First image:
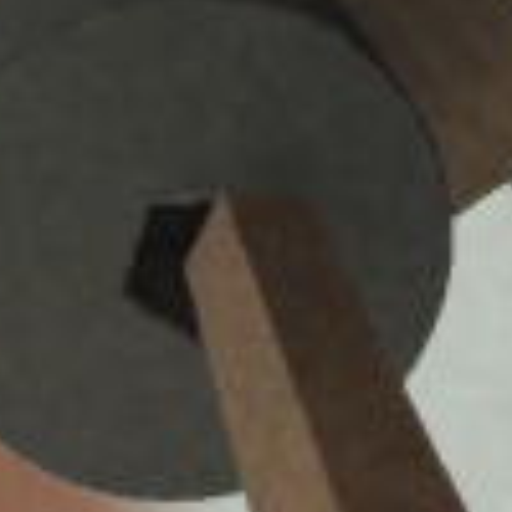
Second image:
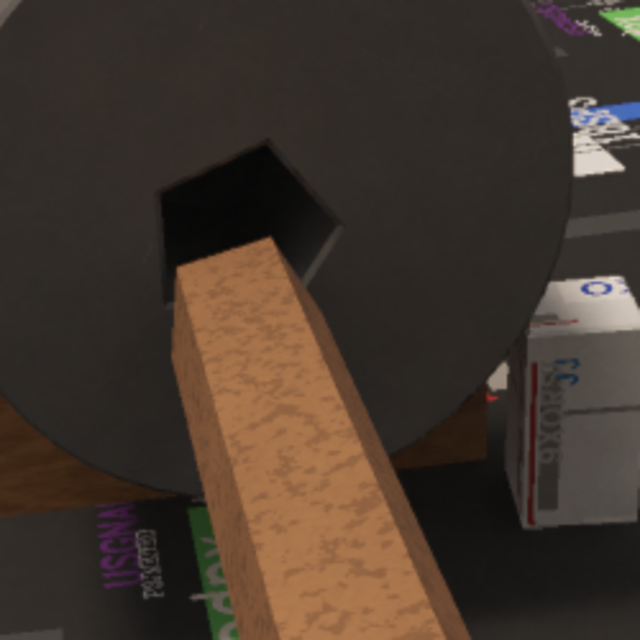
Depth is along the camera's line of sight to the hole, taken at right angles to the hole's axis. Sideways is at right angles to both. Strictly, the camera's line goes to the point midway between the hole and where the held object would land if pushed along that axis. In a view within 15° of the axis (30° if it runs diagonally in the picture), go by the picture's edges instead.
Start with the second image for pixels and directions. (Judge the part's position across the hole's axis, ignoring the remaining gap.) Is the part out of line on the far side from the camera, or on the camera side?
On the far side from the camera, 7 mm.
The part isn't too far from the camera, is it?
Yes, it is.
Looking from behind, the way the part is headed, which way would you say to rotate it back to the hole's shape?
Counterclockwise.
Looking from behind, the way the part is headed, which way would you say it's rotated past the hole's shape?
Clockwise.
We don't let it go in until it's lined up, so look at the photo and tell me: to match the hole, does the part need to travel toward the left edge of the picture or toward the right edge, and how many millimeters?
Toward the right edge, 3 mm
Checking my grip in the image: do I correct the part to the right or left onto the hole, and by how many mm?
Right, 3 mm
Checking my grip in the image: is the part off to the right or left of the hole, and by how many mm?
Left, 3 mm
